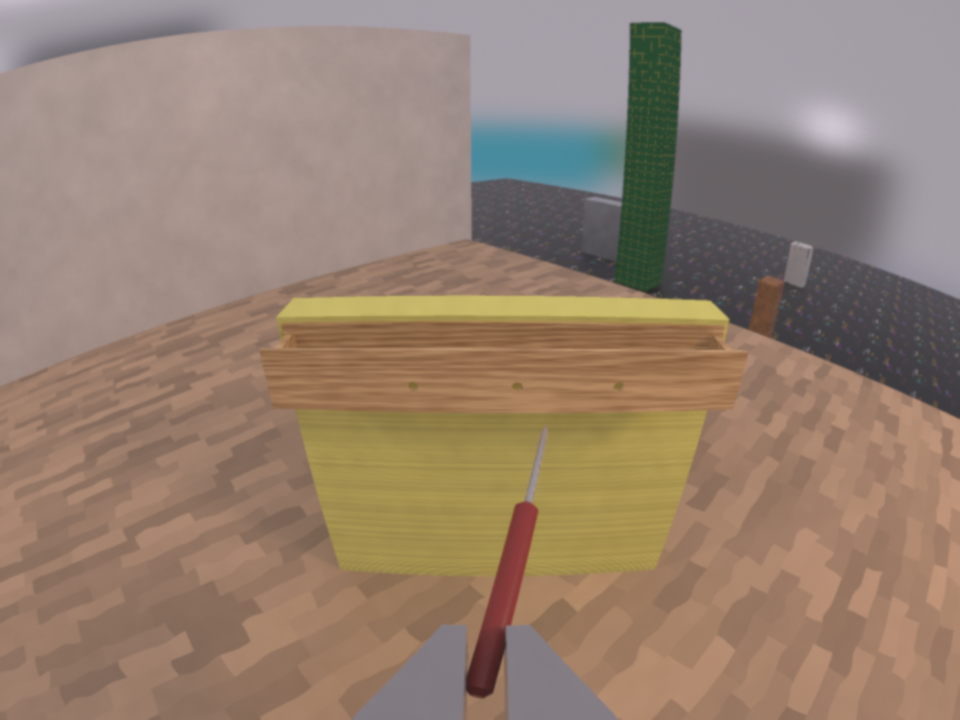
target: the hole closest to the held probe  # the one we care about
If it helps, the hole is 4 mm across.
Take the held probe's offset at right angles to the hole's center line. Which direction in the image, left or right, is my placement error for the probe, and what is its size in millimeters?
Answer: Right, 8.0 mm

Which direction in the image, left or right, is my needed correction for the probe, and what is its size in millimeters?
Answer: Left, 8.0 mm

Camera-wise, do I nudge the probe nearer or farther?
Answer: nearer

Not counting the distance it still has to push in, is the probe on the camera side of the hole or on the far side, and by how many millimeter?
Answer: On the far side, 7.3 mm.

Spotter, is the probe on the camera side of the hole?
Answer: No

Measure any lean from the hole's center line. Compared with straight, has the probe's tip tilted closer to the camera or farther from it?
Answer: Closer to the camera.

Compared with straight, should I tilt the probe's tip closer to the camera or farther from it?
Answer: Farther from the camera.

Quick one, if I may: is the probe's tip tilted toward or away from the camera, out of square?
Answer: Toward

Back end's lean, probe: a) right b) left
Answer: b

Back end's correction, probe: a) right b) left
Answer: a

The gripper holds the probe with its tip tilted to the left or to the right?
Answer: The tip is tilted to the right.
